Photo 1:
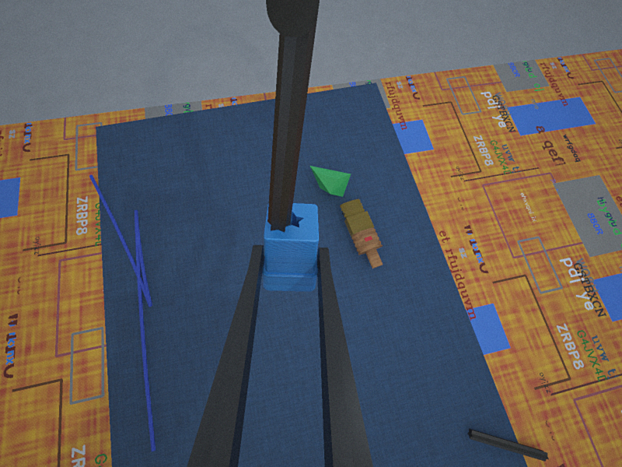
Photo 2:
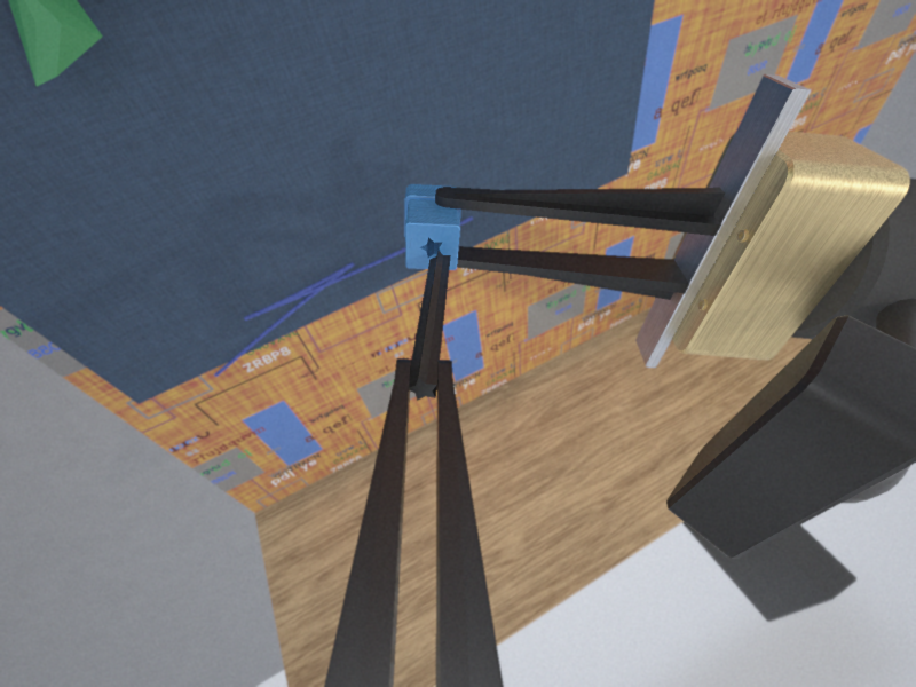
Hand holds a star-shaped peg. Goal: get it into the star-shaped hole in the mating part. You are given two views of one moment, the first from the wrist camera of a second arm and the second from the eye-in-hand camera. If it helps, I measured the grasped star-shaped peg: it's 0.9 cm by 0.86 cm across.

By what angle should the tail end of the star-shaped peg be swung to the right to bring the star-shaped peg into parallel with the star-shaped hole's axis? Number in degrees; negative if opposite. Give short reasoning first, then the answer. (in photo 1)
Tip at (278, 225)
50 mm back along its center line: (291, 90)
If it were straight, that would be at (277, 94)
The difference has a component of 13.5 px to the right
At about 3.67 px/mm, that's 13.5 / 3.67 = 3.7 mm
Its tail end leans asin(3.7 / 50) = 4° that way, so its tip points to the left
Answer: -4
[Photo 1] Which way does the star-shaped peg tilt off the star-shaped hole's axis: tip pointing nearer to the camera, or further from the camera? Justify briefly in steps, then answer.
Tip at (278, 225)
50 mm back along its center line: (291, 90)
If it were straight, that would be at (277, 94)
The difference has a component of 5.5 px further from the camera
At about 1.47 px/mm, that's 5.5 / 1.47 = 3.7 mm
Its tail end leans asin(3.7 / 50) = 4° that way, so its tip points nearer to the camera
Answer: Nearer
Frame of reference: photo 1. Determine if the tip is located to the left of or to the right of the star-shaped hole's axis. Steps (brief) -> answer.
Tip at (278, 225), star-shaped hole at (292, 220)
Gap along the axis ≈ 0.6 mm
Pushed straight in, it lands at (278, 226)
Its miss has a component of 13.5 px to the left
Scale that way ≈ 2.51 px/mm
Offset = 13.5 / 2.51 = 5.4 mm
Answer: Left
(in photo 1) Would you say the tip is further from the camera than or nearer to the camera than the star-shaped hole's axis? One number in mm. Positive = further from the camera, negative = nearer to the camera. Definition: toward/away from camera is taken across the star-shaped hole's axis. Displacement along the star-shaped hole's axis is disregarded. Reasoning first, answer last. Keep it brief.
Photo 1: tip at (278, 225), star-shaped hole at (292, 220)
Photo 2: tip at (441, 260), star-shaped hole at (432, 248)
Let g be the gap along the axis, d the offset away from photo 1's camera, and s the offset to the right in photo 1
s ≈ -5.4 mm
In photo 1 it looks -2.3 mm out along the axis: 0.72 g + 0.7 d + 0.02 s = -2.3
In photo 2 it looks 3.8 mm across the axis (right is positive): -1.0 d - 0.01 s = 3.8
Solving: g = 0.6 mm, d = -3.7 mm
Answer: -3.7
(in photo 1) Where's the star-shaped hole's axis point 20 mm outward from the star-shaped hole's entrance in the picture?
(293, 179)
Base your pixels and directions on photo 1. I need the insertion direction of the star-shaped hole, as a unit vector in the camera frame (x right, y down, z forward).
[-0.08, 0.68, 0.73]
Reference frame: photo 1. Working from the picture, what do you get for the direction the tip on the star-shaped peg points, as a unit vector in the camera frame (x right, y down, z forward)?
[-0.15, 0.73, 0.66]
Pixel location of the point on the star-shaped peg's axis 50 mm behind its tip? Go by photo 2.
(430, 333)
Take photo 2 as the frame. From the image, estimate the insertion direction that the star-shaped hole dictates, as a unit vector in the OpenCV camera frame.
[-0.04, -0.69, 0.73]
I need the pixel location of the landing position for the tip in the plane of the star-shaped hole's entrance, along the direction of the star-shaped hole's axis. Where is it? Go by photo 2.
(441, 259)
